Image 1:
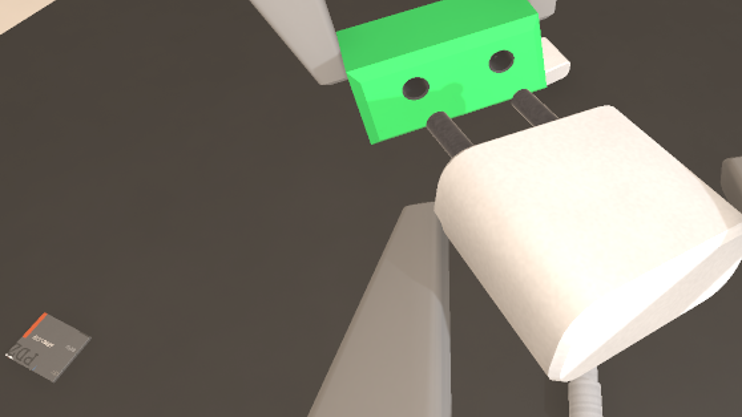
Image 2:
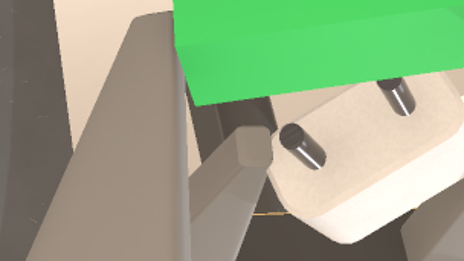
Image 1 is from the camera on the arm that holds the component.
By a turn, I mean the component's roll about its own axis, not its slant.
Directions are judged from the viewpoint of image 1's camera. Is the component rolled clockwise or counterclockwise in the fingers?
Clockwise
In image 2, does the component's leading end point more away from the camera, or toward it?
Toward
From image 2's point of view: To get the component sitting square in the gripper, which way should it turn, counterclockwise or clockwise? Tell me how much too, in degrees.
Clockwise, 20°
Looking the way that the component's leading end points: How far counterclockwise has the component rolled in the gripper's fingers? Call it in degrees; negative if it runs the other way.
-20
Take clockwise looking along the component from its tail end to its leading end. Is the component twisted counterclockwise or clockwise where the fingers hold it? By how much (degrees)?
Clockwise, 20°
